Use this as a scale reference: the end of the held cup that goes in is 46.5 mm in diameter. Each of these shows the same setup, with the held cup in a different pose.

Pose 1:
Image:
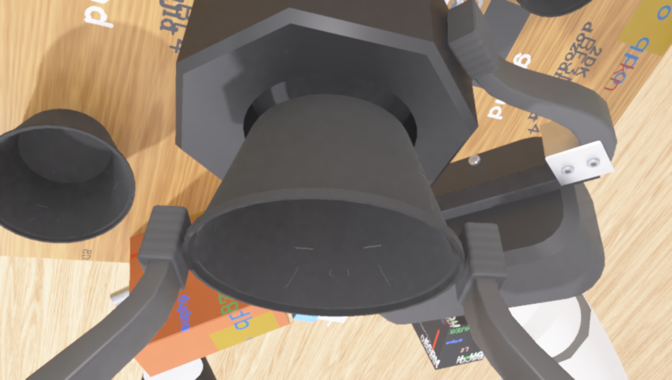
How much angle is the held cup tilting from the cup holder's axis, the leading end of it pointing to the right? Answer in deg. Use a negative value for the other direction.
0
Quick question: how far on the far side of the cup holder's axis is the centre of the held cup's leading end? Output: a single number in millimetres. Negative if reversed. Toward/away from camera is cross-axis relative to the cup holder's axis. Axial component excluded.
0.0
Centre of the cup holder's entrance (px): [329, 137]
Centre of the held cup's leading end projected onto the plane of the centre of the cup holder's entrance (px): [329, 137]
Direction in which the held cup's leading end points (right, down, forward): [0.04, -0.84, 0.54]

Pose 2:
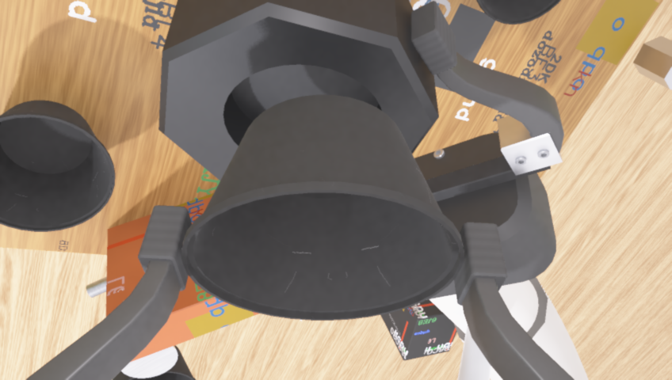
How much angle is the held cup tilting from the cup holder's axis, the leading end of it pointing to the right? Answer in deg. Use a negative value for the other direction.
-1
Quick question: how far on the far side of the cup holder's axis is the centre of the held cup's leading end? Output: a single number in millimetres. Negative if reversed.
-7.1
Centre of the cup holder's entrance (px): [303, 124]
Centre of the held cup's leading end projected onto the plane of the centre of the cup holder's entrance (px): [325, 111]
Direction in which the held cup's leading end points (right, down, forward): [0.00, -0.82, 0.58]

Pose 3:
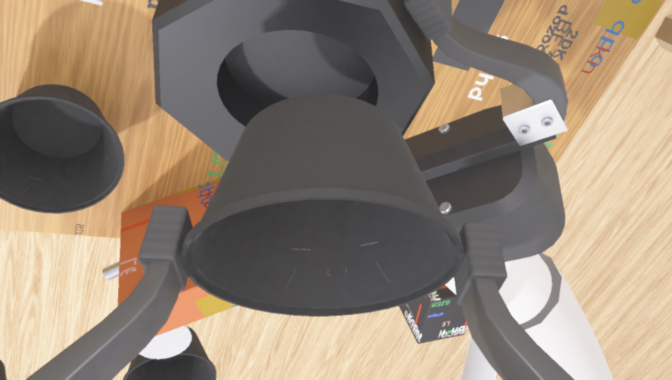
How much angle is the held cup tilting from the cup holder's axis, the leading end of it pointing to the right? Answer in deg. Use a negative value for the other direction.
-3
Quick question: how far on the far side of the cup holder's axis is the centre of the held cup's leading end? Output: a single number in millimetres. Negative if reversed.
-2.5
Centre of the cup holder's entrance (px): [297, 94]
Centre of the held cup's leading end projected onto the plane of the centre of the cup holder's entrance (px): [325, 91]
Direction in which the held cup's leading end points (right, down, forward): [-0.02, -0.84, 0.54]

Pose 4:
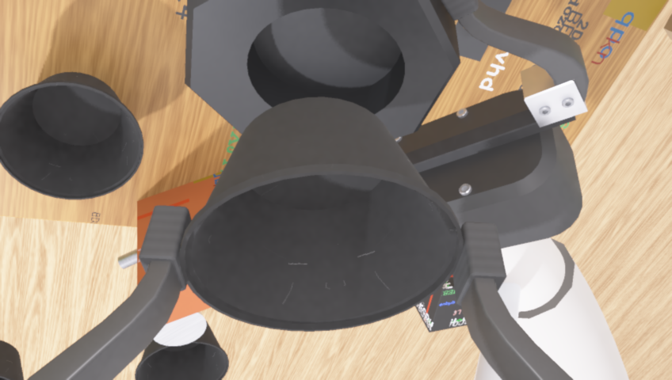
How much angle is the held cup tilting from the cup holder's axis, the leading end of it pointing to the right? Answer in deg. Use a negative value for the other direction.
-6
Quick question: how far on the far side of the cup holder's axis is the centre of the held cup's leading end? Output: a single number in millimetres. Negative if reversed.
+3.4
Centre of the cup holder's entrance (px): [325, 74]
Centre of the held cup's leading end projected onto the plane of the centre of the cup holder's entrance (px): [320, 81]
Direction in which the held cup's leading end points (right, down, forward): [-0.07, -0.75, 0.66]

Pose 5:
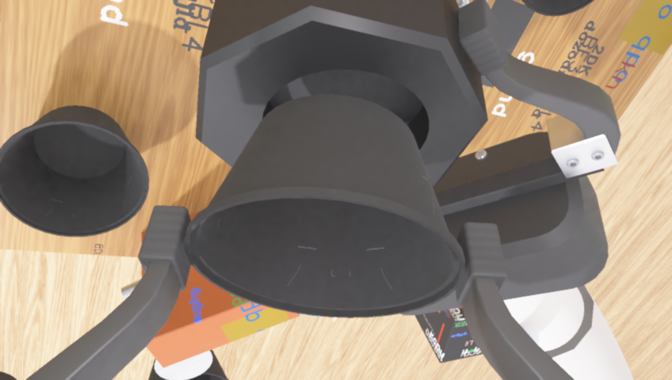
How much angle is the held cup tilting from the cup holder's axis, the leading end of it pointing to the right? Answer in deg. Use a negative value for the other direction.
+3
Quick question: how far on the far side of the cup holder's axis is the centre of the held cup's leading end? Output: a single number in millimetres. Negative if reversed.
-3.7
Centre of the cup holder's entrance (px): [345, 130]
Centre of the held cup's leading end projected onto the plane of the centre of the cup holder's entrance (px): [336, 122]
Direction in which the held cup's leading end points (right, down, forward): [0.09, -0.84, 0.54]

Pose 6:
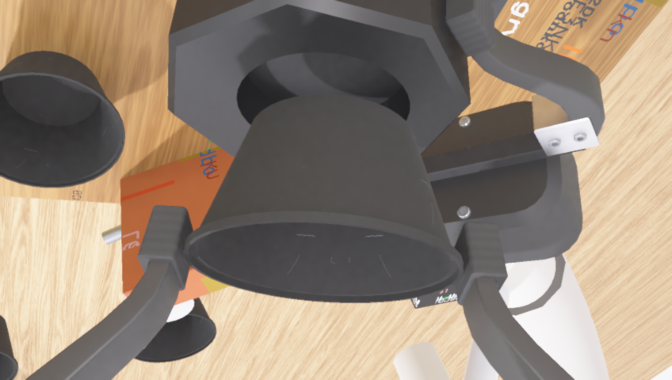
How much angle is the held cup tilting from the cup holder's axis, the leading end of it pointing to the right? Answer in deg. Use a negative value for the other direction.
+1
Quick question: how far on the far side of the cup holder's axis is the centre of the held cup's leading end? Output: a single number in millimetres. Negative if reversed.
-1.6
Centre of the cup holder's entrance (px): [323, 109]
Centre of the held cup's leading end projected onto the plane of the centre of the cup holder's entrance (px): [334, 107]
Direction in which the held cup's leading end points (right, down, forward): [0.06, -0.91, 0.42]

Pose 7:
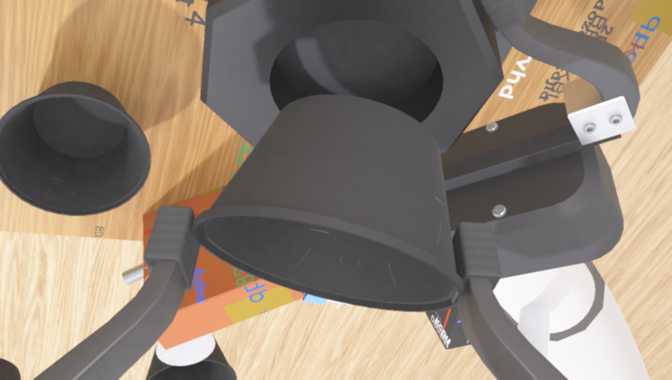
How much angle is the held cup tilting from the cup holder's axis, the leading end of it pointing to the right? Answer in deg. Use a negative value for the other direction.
+12
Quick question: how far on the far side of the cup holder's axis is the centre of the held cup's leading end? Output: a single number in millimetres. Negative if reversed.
+2.9
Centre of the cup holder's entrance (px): [355, 90]
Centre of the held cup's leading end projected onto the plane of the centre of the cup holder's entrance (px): [357, 97]
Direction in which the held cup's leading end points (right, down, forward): [0.24, -0.89, 0.39]

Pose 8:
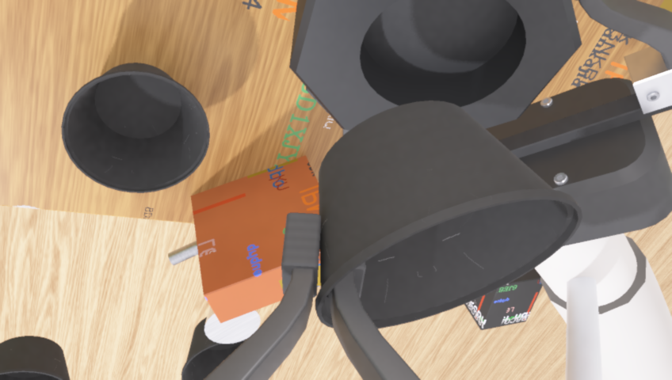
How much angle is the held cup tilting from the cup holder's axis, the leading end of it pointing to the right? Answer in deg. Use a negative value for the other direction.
-18
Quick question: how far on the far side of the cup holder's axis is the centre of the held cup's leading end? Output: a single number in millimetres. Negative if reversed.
+3.7
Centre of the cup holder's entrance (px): [440, 56]
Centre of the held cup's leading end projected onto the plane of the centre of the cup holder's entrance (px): [392, 70]
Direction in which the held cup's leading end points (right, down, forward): [-0.29, -0.82, 0.50]
